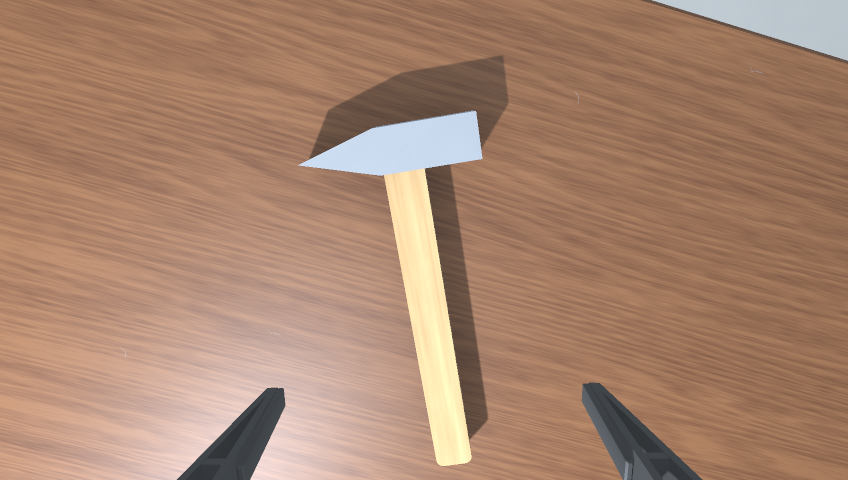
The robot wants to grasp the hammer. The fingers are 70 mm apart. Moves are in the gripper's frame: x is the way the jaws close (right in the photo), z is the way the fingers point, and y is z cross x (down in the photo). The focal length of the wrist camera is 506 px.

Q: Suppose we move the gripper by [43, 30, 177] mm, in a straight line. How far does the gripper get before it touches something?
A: About 153 mm

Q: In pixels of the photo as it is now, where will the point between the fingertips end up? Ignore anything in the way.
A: [503, 274]

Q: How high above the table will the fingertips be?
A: -14 mm

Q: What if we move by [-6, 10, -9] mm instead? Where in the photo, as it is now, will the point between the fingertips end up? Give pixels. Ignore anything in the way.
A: [409, 456]

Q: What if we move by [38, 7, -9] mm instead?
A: [605, 443]

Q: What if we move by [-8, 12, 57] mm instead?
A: [409, 337]

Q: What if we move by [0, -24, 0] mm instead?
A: [431, 297]
